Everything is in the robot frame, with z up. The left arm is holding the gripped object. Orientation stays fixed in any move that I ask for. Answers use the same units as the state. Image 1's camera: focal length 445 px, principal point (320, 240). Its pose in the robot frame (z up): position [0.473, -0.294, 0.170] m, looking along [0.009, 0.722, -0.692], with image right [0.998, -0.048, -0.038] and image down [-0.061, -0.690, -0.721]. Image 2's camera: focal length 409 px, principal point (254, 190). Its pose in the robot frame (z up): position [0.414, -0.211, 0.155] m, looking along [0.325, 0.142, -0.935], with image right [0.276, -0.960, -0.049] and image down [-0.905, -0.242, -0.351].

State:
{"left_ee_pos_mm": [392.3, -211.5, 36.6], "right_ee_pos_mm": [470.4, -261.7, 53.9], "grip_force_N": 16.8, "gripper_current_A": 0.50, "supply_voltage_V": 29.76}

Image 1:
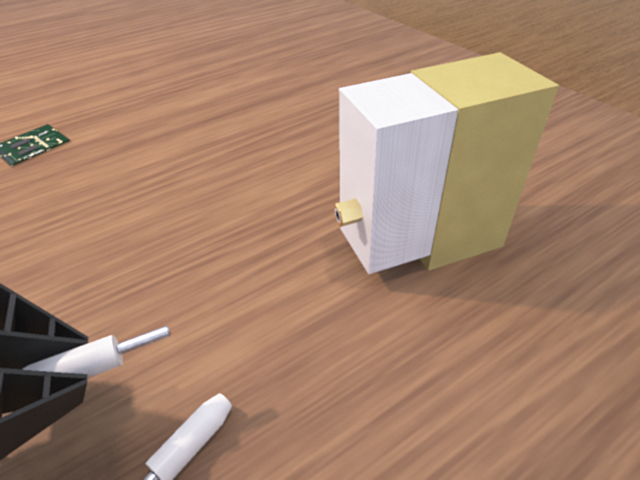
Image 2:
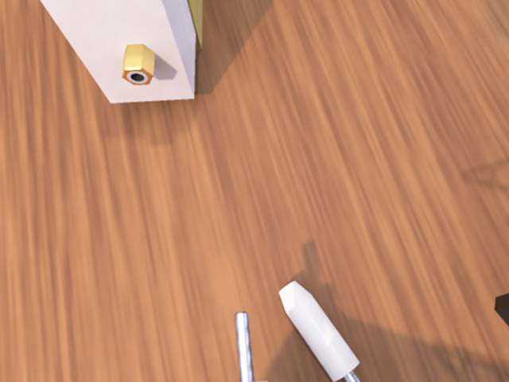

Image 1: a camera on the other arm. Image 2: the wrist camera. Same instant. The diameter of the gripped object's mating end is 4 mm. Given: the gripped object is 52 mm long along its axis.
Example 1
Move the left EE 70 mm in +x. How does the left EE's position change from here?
[70.0, 0.0, 0.0]
